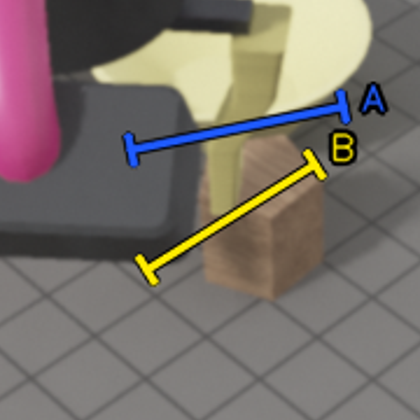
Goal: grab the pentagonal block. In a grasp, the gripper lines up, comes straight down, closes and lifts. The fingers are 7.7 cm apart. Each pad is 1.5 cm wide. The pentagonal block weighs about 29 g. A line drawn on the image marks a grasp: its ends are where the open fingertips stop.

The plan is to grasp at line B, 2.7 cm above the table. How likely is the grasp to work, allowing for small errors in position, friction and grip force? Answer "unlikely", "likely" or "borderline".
likely
